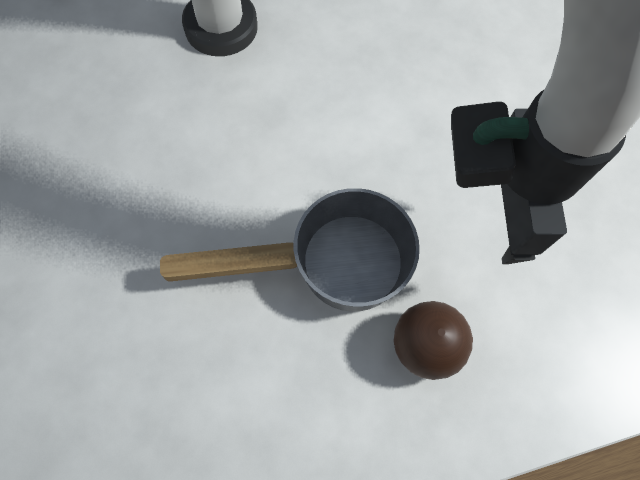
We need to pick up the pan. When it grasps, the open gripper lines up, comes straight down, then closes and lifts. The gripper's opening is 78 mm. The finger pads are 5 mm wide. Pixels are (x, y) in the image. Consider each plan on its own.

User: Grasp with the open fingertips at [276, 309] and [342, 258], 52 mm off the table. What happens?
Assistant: The fingers miss it, and close on air.

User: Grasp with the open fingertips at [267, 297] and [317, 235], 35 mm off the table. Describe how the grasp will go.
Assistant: It swings in the fingers, since they grip too far from its center of mass.

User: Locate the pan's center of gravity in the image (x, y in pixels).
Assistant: [343, 256]
